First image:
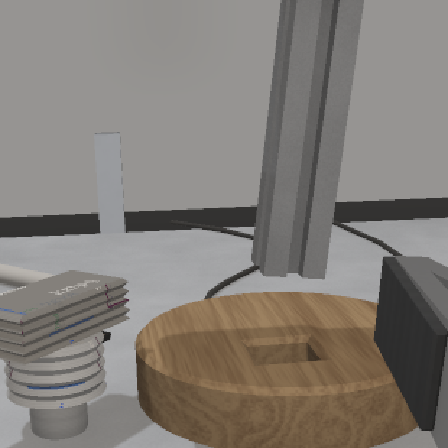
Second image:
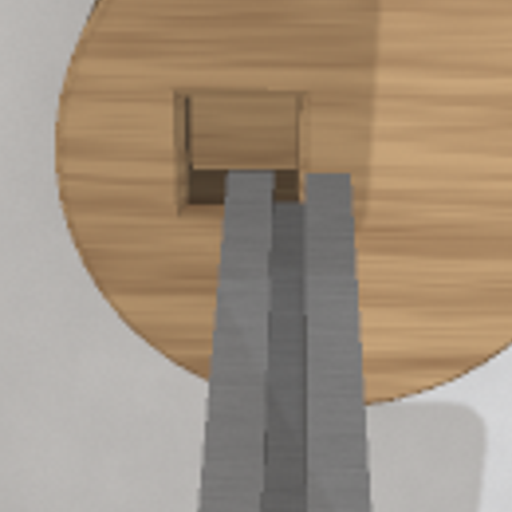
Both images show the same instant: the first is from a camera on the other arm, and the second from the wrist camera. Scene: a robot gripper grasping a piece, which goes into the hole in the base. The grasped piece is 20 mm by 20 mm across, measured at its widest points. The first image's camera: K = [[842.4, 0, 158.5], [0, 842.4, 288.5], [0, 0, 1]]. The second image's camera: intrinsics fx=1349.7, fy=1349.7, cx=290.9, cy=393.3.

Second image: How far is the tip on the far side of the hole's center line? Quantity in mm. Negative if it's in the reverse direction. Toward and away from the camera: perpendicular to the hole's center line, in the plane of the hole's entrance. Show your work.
The second image: tip at (288, 225), hole at (242, 155)
The first image: tip at (286, 269), hole at (284, 349)
Let g be the gap along the axis, d the offset away from the second image's camera, and s the offset to the right in the second image
s ≈ 8.0 mm
In the second image it looks 11.1 mm out along the axis: 0.36 g + 0.93 d - 0.04 s = 11.1
In the first image it looks 26.4 mm out along the axis: 0.94 g + 0.08 d + 0.34 s = 26.4
Solving: g = 25.0 mm, d = 2.6 mm
Answer: 2.6
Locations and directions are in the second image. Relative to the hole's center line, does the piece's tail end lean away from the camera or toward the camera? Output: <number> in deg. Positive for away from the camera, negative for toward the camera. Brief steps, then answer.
Tip at (288, 225)
50 mm back along its center line: (286, 411)
If it were straight, that would be at (294, 375)
The difference has a component of 37.7 px away from the camera
At about 6.29 px/mm, that's 37.7 / 6.29 = 6.0 mm
Its tail end leans asin(6.0 / 50) = 7° that way, so its tip points toward the camera
Answer: 7
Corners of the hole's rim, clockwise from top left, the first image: (247, 341), (307, 336), (324, 358), (260, 362)
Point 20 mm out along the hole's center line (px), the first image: (284, 291)
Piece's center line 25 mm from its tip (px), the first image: (296, 194)
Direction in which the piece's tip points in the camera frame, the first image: [-0.08, 0.96, 0.28]
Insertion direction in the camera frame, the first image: [0.04, 0.96, 0.28]
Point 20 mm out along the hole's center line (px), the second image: (241, 198)
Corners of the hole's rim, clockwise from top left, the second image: (183, 100), (300, 100), (299, 209), (187, 208)
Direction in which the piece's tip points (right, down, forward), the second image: [0.00, -0.61, 0.79]
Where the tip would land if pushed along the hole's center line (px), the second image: (286, 170)
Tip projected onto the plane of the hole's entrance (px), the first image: (286, 340)
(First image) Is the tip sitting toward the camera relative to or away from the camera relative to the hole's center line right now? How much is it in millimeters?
8.4 mm away
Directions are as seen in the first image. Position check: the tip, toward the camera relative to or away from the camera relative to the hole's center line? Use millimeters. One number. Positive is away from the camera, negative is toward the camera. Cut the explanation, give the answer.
8.4
